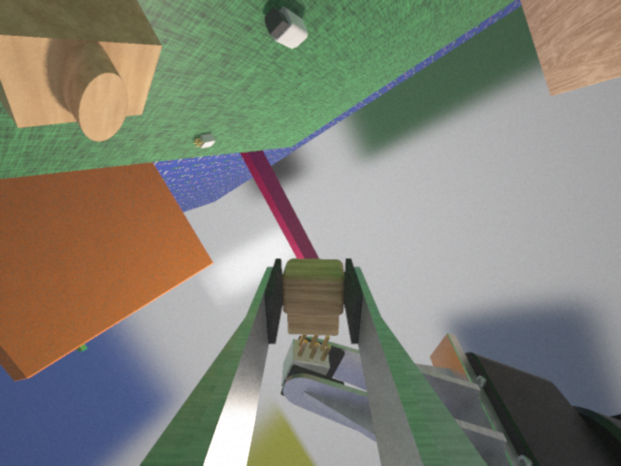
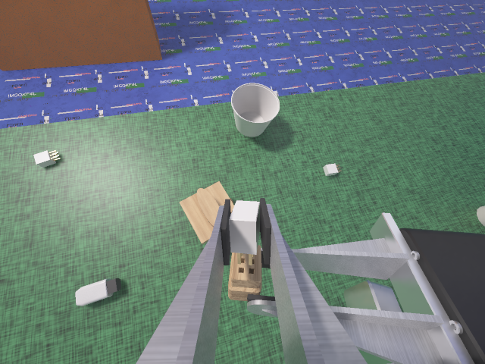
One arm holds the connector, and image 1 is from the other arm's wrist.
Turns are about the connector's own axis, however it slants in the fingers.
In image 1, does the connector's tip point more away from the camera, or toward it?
toward

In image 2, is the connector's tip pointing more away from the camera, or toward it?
away

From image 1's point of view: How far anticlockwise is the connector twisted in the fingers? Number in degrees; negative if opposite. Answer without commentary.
10
